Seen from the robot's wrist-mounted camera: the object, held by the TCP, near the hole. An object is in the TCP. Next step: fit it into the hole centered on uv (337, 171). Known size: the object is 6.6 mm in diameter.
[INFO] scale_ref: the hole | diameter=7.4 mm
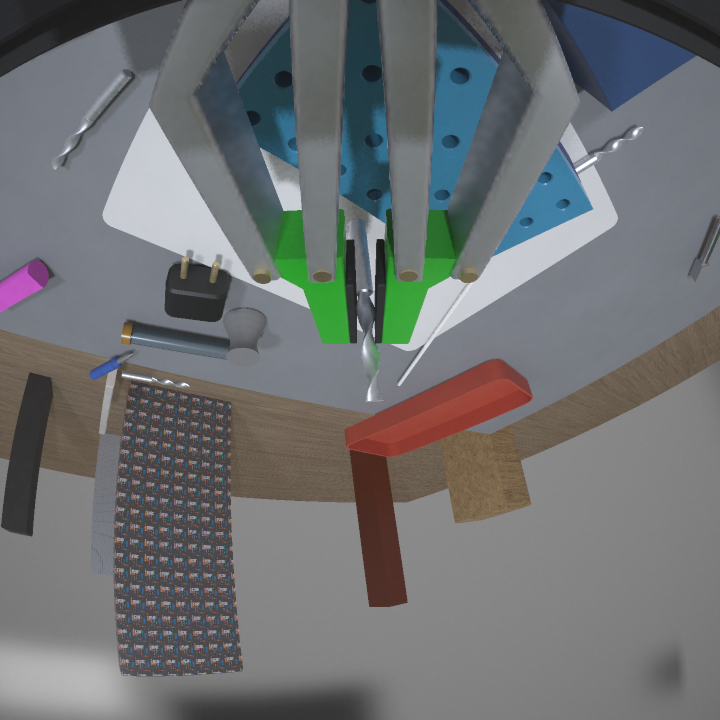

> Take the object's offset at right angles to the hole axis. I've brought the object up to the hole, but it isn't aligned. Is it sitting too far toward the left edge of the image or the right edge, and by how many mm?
The right edge, 8.5 mm
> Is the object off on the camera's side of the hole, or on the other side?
the camera's side
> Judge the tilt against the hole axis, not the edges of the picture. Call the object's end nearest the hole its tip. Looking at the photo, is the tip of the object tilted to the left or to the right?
To the left.
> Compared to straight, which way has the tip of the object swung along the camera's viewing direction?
Toward the camera
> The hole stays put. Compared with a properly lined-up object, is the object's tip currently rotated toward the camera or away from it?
The tip is rotated 8° toward the camera.
